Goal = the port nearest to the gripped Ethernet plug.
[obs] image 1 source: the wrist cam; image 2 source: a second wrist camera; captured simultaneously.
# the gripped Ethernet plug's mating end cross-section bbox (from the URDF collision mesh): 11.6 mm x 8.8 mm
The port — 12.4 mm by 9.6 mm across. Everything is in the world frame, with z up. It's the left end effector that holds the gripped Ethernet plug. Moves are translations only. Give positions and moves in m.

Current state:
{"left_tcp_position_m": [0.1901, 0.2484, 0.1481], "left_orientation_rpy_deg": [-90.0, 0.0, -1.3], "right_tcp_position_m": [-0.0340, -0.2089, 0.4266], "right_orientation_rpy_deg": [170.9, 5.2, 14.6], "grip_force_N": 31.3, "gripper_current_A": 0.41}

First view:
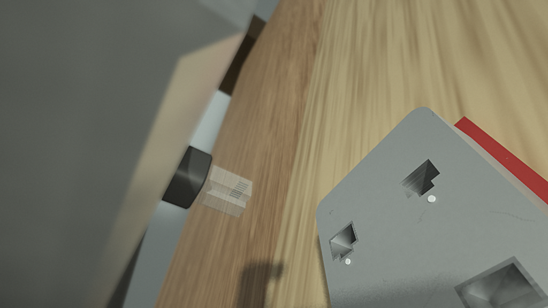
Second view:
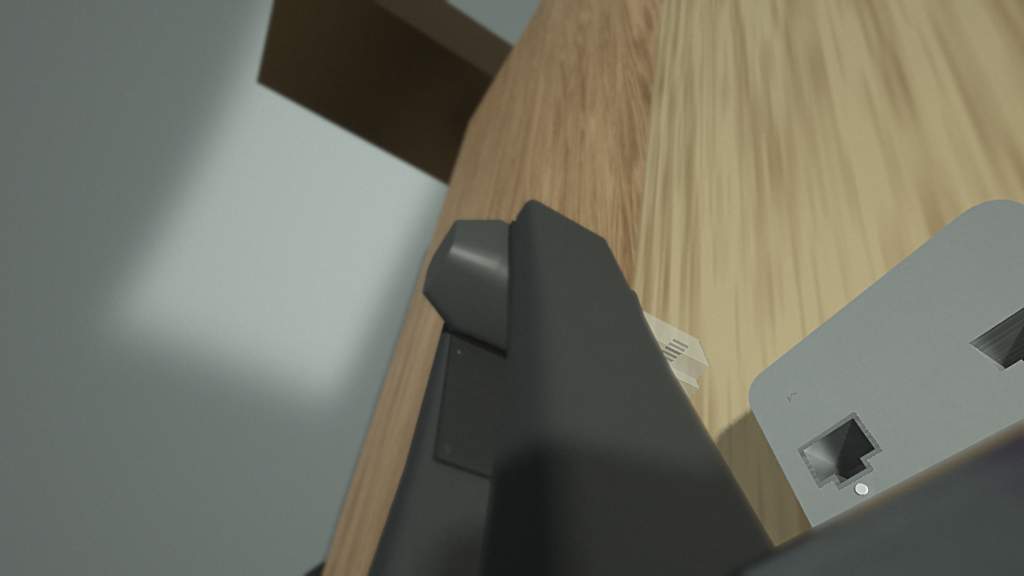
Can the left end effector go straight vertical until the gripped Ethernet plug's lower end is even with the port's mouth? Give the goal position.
[0.1901, 0.2484, 0.1062]
